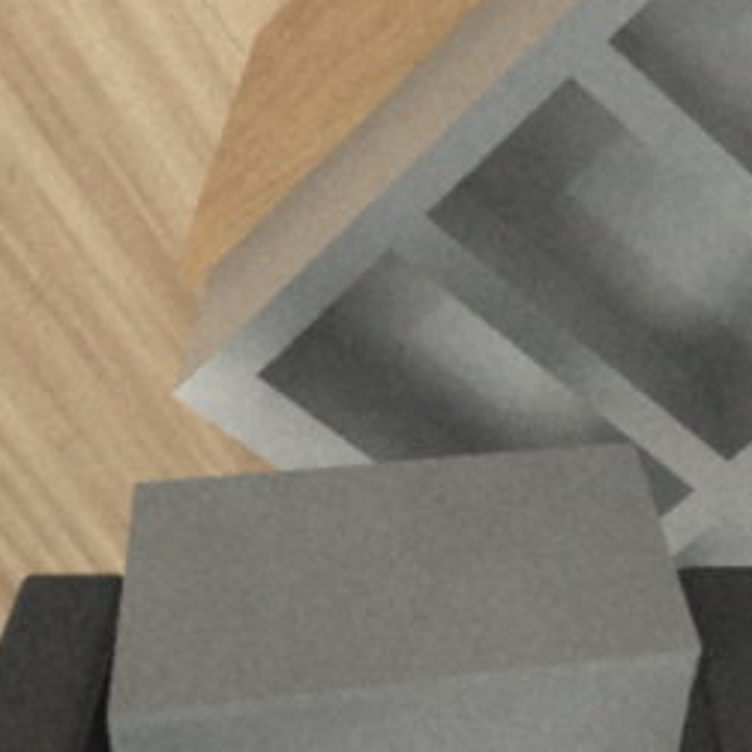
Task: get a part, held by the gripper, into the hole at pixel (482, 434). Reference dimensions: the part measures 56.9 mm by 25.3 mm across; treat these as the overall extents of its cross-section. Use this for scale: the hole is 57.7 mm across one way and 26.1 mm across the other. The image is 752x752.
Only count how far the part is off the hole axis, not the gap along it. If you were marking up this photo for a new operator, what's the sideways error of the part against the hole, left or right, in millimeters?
Left, 12 mm
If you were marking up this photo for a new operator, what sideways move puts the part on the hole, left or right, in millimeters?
Right, 12 mm
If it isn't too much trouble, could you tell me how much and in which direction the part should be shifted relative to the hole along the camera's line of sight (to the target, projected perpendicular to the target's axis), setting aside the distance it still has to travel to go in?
3 mm away from the camera
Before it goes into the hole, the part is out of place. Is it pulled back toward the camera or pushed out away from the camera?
Pulled back
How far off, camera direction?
3 mm too close to the camera.
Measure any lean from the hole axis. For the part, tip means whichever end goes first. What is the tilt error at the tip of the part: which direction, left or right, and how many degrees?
Left, 6°
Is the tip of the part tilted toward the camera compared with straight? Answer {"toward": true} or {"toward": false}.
{"toward": true}
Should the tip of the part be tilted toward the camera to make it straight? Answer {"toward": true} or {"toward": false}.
{"toward": false}
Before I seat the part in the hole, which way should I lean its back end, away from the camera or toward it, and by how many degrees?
Toward the camera, by 7 degrees.
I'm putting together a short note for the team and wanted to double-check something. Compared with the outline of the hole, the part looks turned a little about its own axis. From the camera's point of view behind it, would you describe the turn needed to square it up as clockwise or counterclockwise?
Clockwise
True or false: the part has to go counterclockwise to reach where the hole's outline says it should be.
False.
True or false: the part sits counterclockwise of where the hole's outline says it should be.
True.
